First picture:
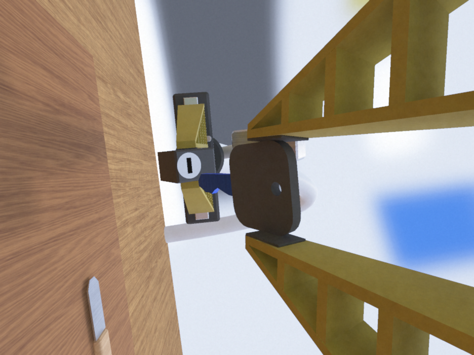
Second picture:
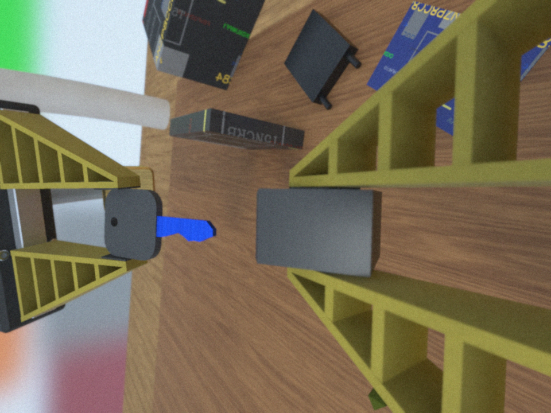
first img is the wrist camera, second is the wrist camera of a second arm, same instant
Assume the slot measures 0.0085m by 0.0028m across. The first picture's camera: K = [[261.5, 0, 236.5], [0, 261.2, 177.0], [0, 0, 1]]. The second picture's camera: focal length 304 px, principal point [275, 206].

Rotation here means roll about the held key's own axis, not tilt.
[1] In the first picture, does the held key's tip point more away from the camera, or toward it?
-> Away
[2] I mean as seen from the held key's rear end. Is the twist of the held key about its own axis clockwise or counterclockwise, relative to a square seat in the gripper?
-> Counterclockwise
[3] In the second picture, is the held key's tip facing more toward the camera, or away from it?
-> Toward
